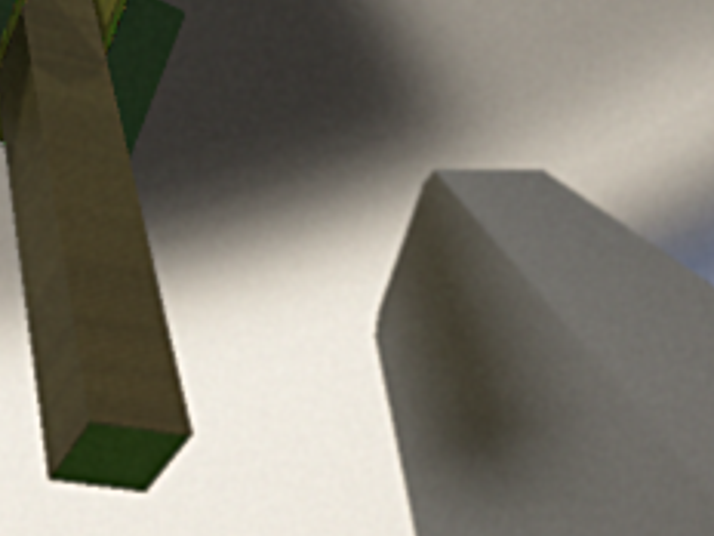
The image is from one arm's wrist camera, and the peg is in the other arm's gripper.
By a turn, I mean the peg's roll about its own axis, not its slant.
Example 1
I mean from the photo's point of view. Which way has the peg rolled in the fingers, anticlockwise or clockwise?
Anticlockwise
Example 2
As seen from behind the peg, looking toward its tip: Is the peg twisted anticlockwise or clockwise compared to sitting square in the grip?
Clockwise
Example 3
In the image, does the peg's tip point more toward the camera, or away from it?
Toward
